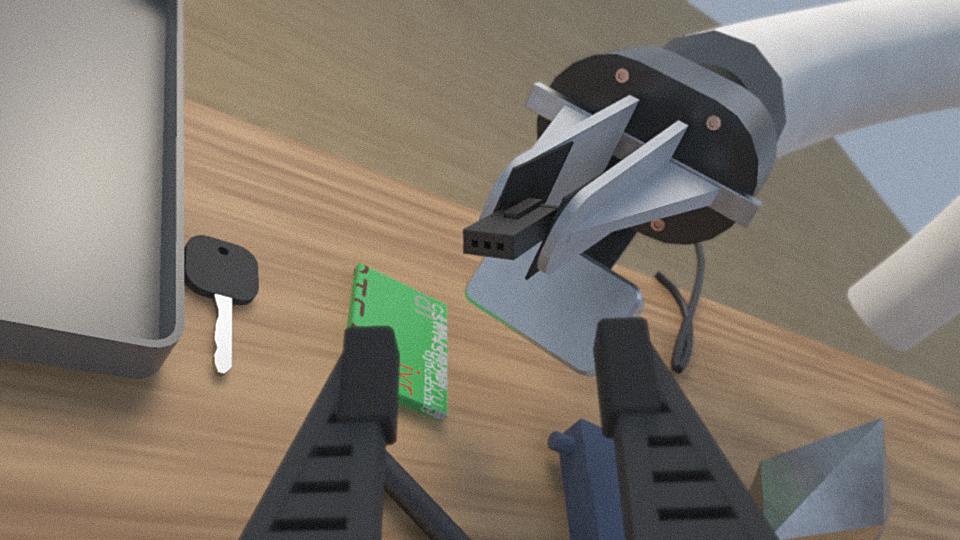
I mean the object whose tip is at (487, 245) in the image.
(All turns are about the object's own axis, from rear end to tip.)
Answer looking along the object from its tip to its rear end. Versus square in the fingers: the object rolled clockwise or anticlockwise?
anticlockwise
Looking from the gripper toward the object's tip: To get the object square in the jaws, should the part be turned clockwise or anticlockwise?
anticlockwise
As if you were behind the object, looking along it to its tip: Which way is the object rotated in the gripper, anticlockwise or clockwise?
clockwise
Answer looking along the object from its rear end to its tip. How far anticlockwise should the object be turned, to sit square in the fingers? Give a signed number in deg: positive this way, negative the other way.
25
